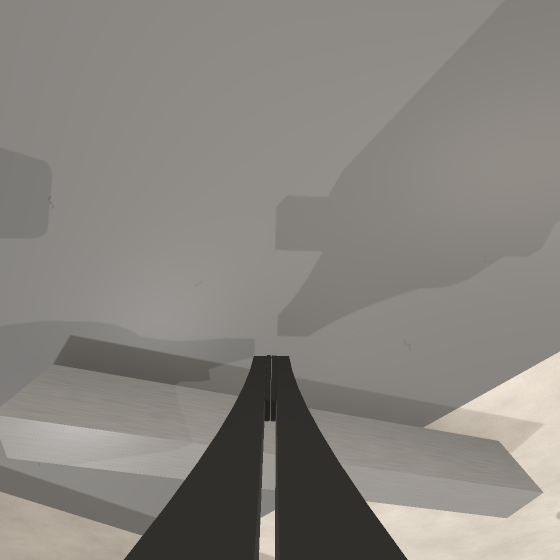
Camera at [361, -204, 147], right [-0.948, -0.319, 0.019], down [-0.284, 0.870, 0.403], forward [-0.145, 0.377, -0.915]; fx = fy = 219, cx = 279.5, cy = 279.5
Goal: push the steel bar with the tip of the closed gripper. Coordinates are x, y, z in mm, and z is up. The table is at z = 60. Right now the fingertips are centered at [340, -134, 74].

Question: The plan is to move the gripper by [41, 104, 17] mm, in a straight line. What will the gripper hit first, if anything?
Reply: The steel bar

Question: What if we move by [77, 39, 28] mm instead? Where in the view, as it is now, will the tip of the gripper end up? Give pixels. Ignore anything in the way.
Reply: [19, 458]
